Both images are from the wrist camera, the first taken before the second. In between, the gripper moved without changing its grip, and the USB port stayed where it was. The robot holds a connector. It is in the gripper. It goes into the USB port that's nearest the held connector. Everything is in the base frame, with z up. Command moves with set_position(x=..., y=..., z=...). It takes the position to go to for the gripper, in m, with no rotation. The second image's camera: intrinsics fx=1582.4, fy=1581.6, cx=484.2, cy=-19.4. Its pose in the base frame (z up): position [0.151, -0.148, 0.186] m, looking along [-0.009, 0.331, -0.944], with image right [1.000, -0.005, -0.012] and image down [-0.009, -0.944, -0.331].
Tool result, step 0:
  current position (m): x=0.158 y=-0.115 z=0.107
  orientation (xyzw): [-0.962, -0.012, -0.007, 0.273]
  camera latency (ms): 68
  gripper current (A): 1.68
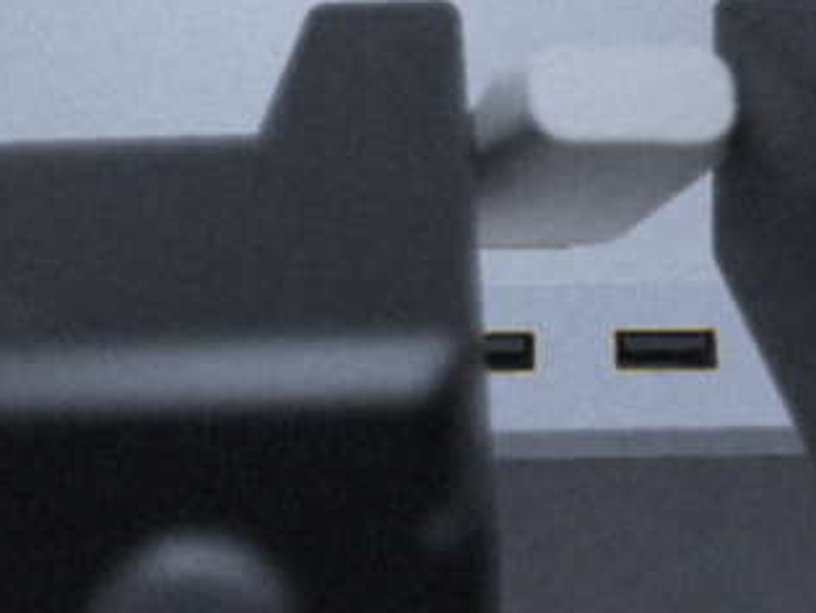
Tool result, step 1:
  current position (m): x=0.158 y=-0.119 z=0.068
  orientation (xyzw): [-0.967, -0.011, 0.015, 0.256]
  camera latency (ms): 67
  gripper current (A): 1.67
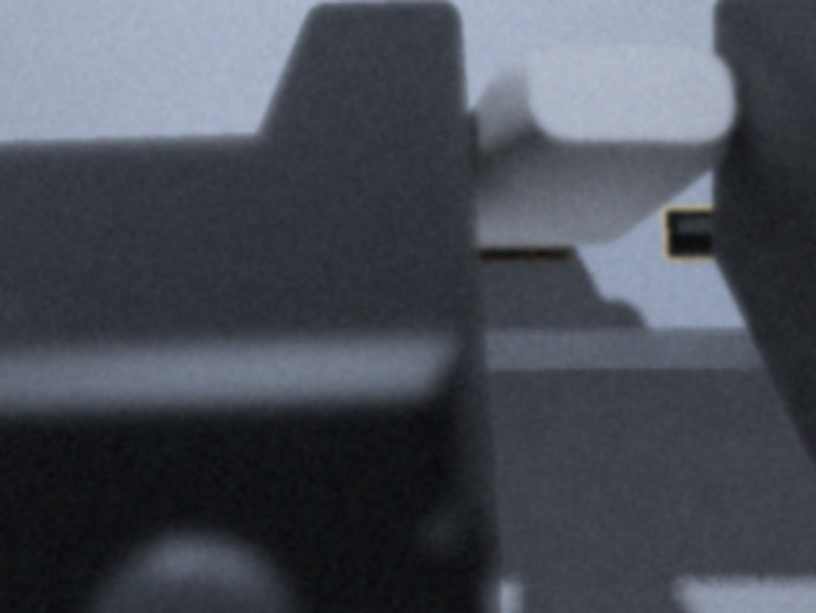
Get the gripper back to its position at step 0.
set_position(x=0.158, y=-0.115, z=0.107)
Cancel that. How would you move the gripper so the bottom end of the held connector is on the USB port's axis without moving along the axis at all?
set_position(x=0.158, y=-0.119, z=0.068)
